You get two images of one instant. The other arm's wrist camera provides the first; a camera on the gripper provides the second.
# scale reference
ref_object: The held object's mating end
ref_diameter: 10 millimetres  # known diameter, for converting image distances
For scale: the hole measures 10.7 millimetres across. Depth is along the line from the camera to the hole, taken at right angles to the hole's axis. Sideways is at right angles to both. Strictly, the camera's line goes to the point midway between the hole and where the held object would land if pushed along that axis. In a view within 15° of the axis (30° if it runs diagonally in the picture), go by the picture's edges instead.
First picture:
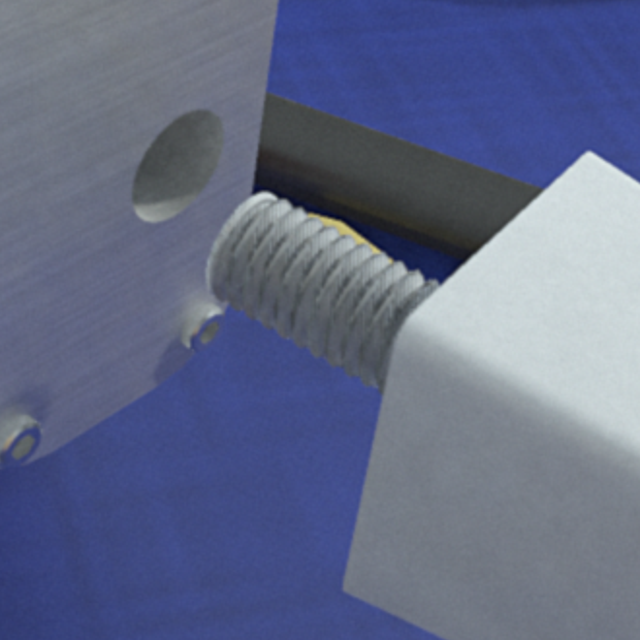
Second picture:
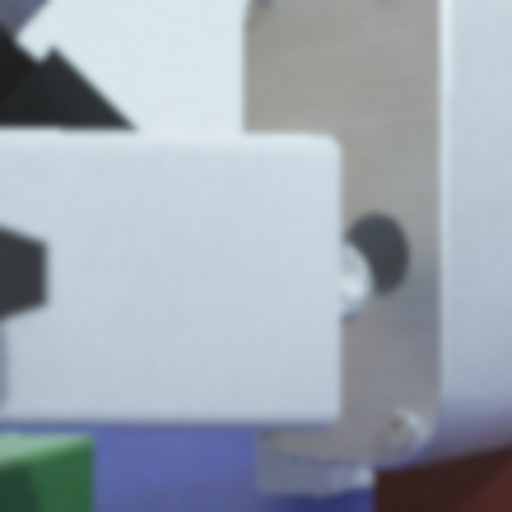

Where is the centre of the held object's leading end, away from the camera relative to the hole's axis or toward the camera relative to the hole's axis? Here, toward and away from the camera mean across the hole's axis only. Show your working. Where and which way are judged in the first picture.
The first picture: tip at (240, 243), hole at (178, 166)
The second picture: tip at (335, 284), hole at (374, 255)
Let g be the gap along the axis, d the offset away from the first picture's camera, and s the offset downward in the first picture
s ≈ 2.4 mm
In the first picture it looks 7.8 mm out along the axis: 0.84 g + 0.54 d - 0.01 s = 7.8
In the second picture it looks 4.4 mm out along the axis: 0.61 g - 0.57 d + 0.55 s = 4.4
Solving: g = 7.6 mm, d = 2.7 mm
So: Away
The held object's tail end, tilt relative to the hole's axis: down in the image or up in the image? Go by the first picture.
Up
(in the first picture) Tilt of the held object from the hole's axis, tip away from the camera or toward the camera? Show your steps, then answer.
If it were straight, the held object would be seen about 61° from end-on
It's seen about 66° from end-on
Its tail end leans 66 - 61 = 5° away from the camera, so its tip points toward the camera
So: Toward
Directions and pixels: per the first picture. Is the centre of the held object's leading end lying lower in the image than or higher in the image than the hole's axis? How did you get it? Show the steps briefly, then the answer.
Tip at (240, 243), hole at (178, 166)
Gap along the axis ≈ 7.6 mm
Pushed straight in, it lands at (176, 198)
Its miss has a component of 28.3 px down in the image
Scale that way ≈ 11.89 px/mm
Offset = 28.3 / 11.89 = 2.4 mm
So: Lower
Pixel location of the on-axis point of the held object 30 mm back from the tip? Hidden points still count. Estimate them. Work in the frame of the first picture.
(563, 424)
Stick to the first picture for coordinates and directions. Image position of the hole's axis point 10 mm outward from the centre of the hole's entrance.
(265, 225)
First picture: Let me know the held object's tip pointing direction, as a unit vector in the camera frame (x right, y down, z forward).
[-0.77, -0.43, 0.47]
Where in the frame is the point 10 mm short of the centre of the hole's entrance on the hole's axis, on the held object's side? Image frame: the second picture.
(321, 253)
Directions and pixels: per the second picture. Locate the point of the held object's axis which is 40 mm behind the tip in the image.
(93, 281)
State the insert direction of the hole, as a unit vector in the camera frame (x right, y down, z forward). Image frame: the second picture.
[0.58, 0.00, 0.82]
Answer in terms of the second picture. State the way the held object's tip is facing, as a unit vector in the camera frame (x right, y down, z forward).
[0.47, 0.01, 0.88]
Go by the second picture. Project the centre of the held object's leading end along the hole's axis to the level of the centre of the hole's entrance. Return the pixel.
(374, 284)
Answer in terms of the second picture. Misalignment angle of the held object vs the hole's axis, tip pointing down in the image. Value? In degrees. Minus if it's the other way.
0
